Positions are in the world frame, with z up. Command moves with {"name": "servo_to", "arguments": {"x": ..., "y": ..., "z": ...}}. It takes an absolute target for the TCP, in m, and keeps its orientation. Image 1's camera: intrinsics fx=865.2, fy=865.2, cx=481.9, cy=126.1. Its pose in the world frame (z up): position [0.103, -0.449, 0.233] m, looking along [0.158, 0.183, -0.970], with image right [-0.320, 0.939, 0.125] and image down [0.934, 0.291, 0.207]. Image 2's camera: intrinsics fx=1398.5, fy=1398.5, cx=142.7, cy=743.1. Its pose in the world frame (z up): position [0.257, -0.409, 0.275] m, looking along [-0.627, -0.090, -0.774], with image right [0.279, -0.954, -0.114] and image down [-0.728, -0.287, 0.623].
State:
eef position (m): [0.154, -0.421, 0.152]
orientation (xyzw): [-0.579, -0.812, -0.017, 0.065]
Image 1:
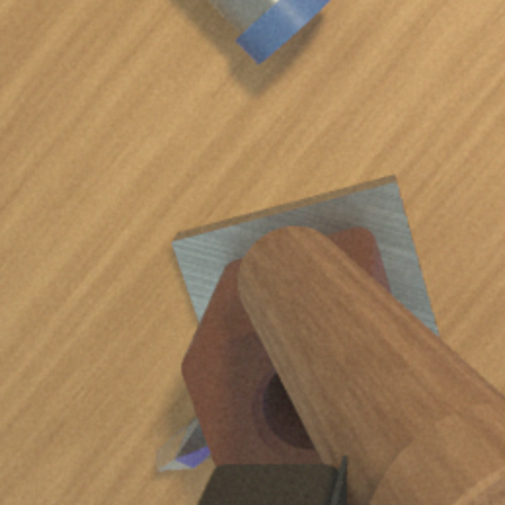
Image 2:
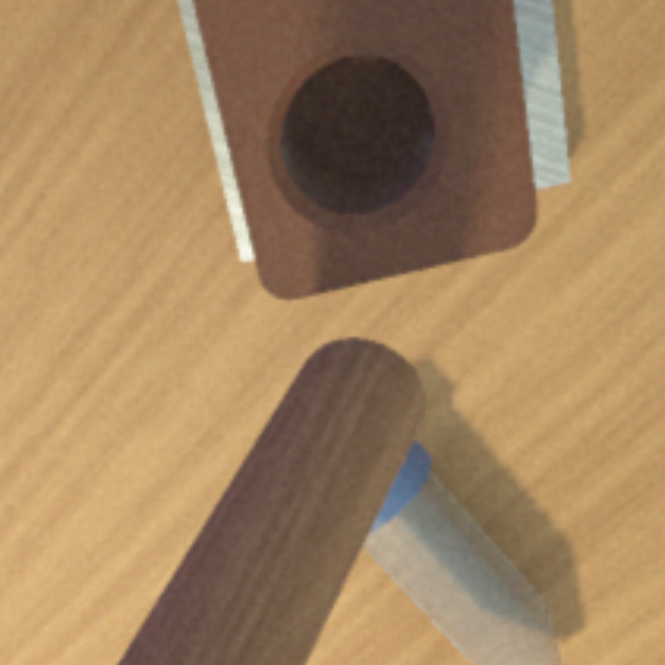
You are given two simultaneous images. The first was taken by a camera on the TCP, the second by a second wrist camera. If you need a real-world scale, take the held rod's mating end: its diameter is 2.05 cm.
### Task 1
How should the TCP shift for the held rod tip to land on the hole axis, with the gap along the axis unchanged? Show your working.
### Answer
Now at [0.154, -0.421, 0.152]
Move by [0.032, 0.013, 0.000]
x: 0.154 + 0.032 = 0.186
y: -0.421 + 0.013 = -0.408
z: 0.152 + 0.000 = 0.152
Answer: {"name": "servo_to", "arguments": {"x": 0.186, "y": -0.408, "z": 0.152}}

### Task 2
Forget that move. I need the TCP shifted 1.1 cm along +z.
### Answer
{"name": "servo_to", "arguments": {"x": 0.154, "y": -0.421, "z": 0.163}}
